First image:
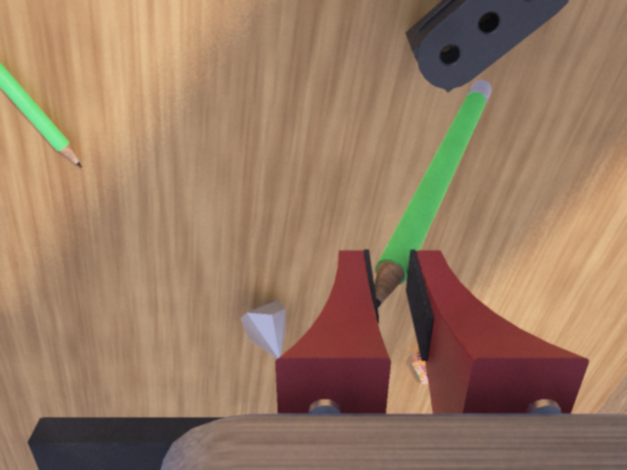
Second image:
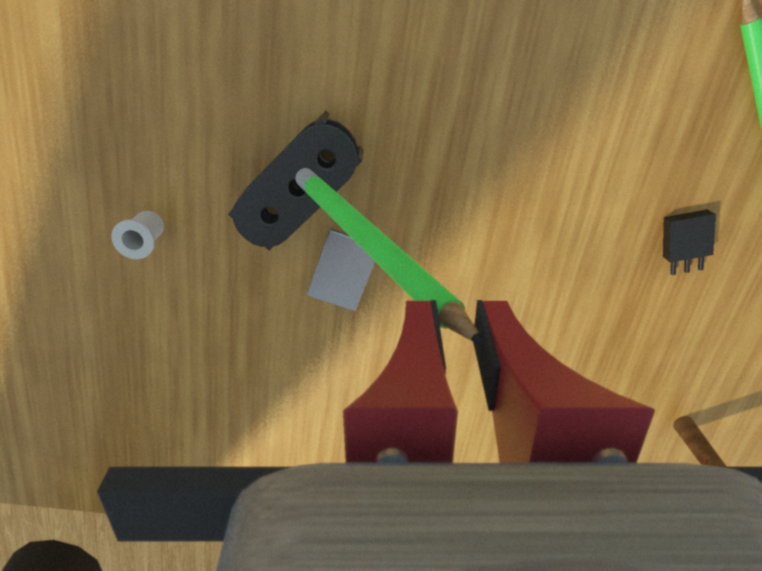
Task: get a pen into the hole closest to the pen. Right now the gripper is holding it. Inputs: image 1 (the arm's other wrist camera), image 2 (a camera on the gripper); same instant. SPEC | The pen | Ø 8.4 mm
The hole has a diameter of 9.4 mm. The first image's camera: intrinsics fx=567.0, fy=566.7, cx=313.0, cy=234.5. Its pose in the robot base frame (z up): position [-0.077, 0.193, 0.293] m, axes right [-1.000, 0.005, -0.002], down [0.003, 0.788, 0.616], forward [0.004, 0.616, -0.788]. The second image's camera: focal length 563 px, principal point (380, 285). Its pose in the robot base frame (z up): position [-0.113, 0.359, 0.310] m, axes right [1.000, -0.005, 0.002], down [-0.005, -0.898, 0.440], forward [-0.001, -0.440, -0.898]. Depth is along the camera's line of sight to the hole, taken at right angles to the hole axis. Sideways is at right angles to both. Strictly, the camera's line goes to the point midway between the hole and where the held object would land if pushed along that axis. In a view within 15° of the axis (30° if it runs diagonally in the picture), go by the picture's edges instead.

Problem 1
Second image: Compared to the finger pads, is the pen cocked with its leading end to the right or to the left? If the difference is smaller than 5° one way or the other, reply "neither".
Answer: Left

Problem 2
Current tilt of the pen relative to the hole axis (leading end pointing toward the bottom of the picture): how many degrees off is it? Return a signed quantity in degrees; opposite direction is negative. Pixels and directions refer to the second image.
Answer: -1

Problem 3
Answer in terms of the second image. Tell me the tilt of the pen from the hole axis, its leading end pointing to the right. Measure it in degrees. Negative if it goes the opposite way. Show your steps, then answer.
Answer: Leading end at (304, 177)
50 mm back along its center line: (342, 212)
If it were straight, that would be at (287, 213)
The difference has a component of 53.5 px to the right
At about 2.72 px/mm, that's 53.5 / 2.72 = 19.7 mm
Its tail end leans asin(19.7 / 50) = 23° that way, so its leading end points to the left
So: -23

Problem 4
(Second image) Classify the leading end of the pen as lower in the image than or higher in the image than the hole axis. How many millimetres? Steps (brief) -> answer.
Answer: Leading end at (304, 177), hole at (326, 159)
Gap along the axis ≈ 36.2 mm
Pushed straight in, it lands at (313, 157)
Its miss has a component of 1.9 px toward the top of the picture
Scale that way ≈ 1.99 px/mm
Offset = 1.9 / 1.99 = 1.0 mm
So: 1.0 mm higher
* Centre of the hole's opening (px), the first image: (450, 55)
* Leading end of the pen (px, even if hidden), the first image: (481, 88)
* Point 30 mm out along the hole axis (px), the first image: (463, 80)
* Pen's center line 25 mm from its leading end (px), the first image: (470, 111)
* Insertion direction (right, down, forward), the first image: [0.00, -0.62, 0.79]
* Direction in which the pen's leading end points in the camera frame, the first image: [0.40, -0.55, 0.74]
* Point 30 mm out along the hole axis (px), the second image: (320, 175)
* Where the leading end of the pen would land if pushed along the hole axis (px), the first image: (464, 57)

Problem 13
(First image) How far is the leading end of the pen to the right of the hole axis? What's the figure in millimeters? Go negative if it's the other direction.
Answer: 4.9

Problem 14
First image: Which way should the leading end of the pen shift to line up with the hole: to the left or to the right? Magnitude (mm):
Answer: 4.9 mm left
